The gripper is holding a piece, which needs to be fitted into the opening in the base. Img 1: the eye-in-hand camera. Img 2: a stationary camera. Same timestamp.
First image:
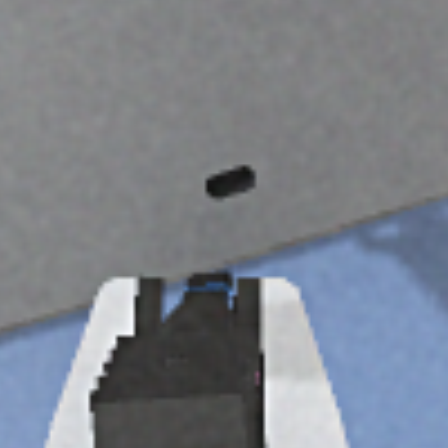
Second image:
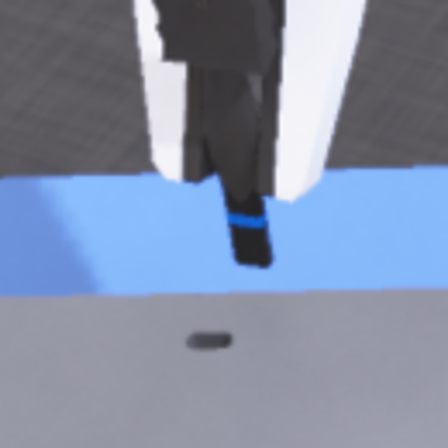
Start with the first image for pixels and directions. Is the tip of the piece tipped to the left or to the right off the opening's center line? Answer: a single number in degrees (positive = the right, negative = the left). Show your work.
Tip at (210, 281)
50 mm back along its center line: (173, 415)
If it were straight, that would be at (187, 437)
The difference has a component of 14.7 px to the left
At about 13.48 px/mm, that's 14.7 / 13.48 = 1.1 mm
Its back end leans asin(1.1 / 50) = 1° that way, so its tip points to the right
So: 1
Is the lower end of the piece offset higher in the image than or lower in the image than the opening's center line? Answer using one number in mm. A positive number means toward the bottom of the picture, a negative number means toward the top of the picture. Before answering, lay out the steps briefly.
Tip at (210, 281), opening at (230, 183)
Gap along the axis ≈ 4.1 mm
Pushed straight in, it lands at (212, 272)
Its miss has a component of 89.6 px toward the bottom of the picture
Scale that way ≈ 9.44 px/mm
Offset = 89.6 / 9.44 = 9.5 mm
So: 9.5
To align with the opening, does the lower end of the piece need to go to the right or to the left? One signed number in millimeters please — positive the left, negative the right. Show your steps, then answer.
Tip at (210, 281), opening at (230, 183)
Gap along the axis ≈ 4.1 mm
Pushed straight in, it lands at (212, 272)
Its miss has a component of 18.8 px to the left
Scale that way ≈ 9.66 px/mm
Offset = 18.8 / 9.66 = 1.9 mm
So: -1.9
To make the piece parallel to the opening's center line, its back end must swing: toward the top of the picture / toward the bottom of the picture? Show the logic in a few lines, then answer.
Tip at (210, 281)
50 mm back along its center line: (173, 415)
If it were straight, that would be at (187, 437)
The difference has a component of 21.2 px toward the top of the picture
At about 12.71 px/mm, that's 21.2 / 12.71 = 1.7 mm
Its back end leans asin(1.7 / 50) = 2° that way, so its tip points toward the bottom of the picture
So: Down
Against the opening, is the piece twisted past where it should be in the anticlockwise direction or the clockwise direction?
clockwise
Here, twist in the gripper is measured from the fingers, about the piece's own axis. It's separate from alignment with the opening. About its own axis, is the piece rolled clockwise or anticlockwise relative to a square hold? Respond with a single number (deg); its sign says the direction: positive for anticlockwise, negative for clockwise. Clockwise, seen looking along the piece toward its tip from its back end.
5
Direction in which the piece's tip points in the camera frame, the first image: [0.05, -0.05, 1.00]
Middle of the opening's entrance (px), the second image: (209, 340)
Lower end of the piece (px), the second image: (254, 260)
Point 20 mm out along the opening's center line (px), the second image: (186, 212)
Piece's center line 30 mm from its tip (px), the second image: (222, 71)
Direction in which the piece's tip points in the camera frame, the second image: [0.08, 0.73, 0.68]
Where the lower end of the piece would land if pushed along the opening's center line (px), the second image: (258, 286)
